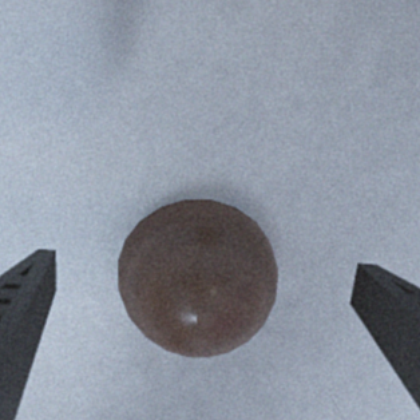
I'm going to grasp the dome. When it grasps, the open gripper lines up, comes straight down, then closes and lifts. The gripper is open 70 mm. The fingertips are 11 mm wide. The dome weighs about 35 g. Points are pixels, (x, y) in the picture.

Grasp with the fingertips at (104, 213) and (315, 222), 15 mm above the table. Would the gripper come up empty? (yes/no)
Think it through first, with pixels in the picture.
Way in: clear.
The fingers overlap it by 3 mm from their tips.
They meet a corner or a slope.
That's too steep for friction to hold.
Answer: yes
